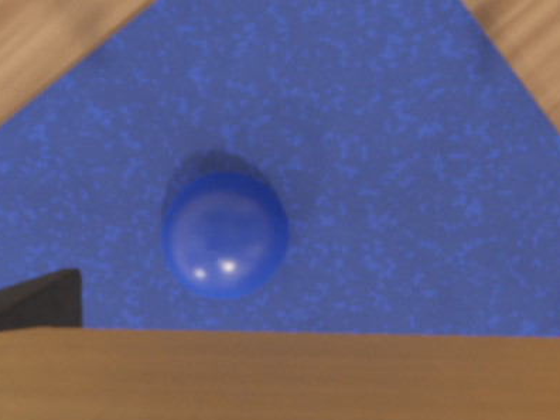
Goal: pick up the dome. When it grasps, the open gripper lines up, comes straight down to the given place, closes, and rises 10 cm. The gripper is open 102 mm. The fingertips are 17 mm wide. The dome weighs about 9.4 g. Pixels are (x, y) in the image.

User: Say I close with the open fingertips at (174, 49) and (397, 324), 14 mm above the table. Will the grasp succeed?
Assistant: No.
